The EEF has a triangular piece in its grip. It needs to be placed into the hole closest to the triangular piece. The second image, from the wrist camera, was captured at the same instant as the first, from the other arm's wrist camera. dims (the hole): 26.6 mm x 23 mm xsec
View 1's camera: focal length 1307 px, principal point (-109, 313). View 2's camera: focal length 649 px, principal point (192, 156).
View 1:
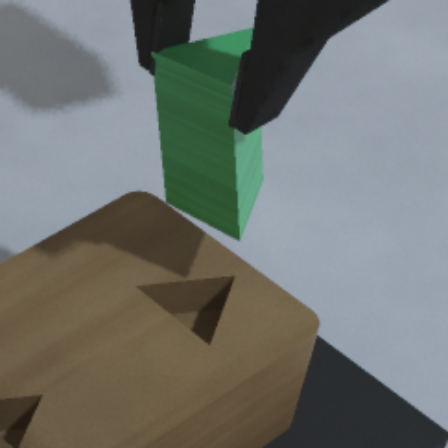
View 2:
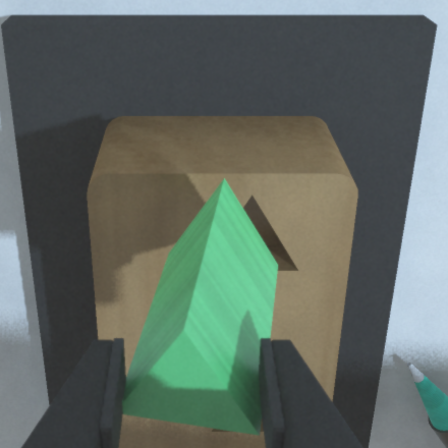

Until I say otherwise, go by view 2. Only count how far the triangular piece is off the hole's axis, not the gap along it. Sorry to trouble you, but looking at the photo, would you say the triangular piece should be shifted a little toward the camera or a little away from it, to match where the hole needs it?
away

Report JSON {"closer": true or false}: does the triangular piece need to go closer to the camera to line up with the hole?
{"closer": false}

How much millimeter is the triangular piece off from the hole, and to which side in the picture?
6 mm to the left

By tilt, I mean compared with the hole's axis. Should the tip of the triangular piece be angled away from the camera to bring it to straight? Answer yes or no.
yes

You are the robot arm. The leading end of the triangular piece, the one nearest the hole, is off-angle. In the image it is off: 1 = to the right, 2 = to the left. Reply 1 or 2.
1
